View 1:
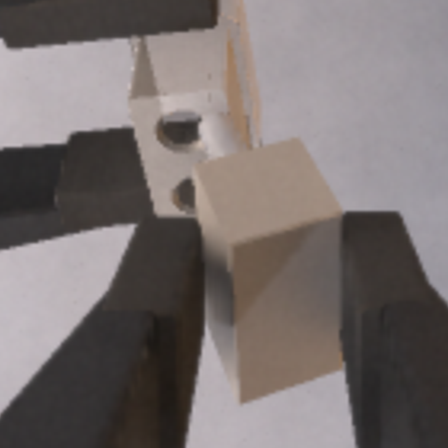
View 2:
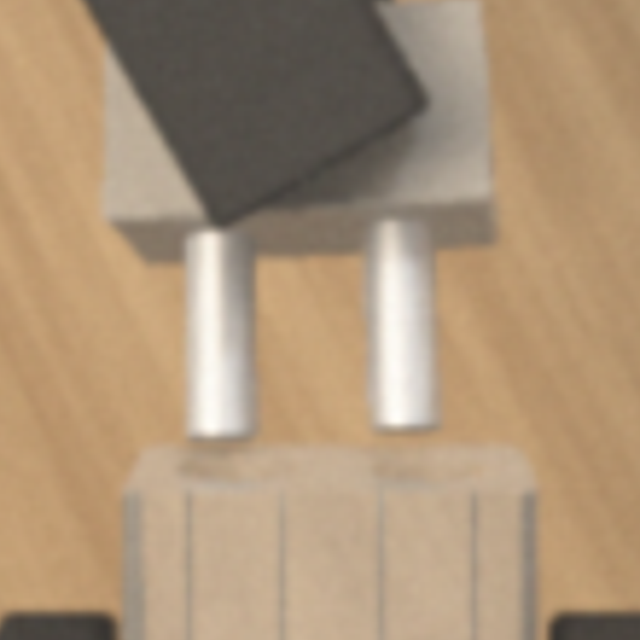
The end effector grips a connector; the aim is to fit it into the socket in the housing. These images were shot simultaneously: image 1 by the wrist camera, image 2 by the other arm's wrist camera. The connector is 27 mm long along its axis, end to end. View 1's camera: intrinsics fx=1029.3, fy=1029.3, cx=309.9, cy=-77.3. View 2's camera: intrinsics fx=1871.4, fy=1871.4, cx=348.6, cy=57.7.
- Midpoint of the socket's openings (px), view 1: [191, 164]
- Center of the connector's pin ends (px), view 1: [217, 162]
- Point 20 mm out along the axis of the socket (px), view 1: [180, 286]
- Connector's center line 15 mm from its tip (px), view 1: [254, 239]
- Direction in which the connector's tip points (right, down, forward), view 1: [-0.37, -0.43, 0.83]
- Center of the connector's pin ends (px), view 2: [313, 433]
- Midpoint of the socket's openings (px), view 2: [332, 467]
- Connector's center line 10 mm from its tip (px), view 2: [309, 281]
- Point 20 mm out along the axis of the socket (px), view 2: [332, 148]
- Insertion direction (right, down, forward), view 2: [0.00, 1.00, 0.00]
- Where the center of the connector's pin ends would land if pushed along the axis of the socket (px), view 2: [313, 454]
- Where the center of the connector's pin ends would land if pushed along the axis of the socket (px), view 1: [218, 155]

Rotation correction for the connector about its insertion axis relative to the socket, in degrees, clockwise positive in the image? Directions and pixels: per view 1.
-6

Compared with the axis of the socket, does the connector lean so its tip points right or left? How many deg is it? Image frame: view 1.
Left, 19°

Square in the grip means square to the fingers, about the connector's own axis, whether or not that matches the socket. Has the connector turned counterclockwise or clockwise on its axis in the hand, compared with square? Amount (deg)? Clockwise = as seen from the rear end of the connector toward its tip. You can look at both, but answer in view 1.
Counterclockwise, 1°

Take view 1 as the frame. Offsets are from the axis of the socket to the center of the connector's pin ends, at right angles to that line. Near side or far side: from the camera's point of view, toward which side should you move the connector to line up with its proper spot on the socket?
Far side

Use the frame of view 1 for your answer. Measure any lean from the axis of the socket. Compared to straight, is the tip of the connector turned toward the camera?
No

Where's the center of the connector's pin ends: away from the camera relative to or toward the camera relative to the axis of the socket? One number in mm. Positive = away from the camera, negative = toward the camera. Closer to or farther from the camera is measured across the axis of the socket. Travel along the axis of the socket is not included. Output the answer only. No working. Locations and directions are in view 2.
4

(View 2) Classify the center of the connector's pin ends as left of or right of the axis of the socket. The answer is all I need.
Left
